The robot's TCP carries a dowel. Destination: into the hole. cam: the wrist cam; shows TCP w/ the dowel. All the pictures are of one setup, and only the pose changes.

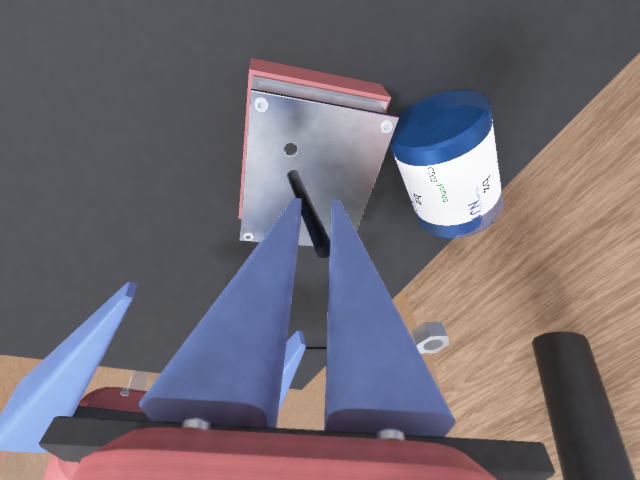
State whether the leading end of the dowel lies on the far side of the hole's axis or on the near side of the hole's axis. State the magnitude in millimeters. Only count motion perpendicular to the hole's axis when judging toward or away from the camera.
Far side, 0.1 mm
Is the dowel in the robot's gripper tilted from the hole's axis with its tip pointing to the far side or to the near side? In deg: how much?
Near side, 1°
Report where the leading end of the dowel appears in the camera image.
[293, 176]
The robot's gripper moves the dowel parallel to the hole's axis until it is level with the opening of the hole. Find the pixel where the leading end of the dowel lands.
[290, 150]

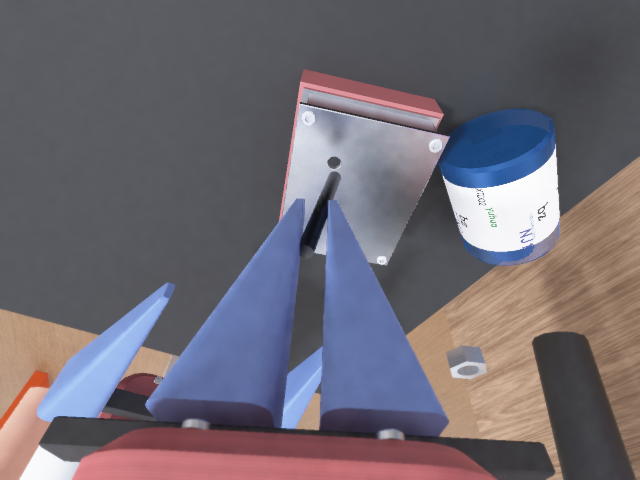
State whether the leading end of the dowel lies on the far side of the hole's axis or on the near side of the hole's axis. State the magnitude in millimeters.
Near side, 4.0 mm
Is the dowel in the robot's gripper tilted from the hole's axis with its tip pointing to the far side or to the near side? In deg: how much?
Far side, 1°
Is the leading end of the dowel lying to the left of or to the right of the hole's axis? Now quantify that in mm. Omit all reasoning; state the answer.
Right, 0.4 mm
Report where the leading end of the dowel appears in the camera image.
[334, 177]
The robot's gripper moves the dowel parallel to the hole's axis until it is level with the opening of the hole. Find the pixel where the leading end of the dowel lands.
[334, 156]
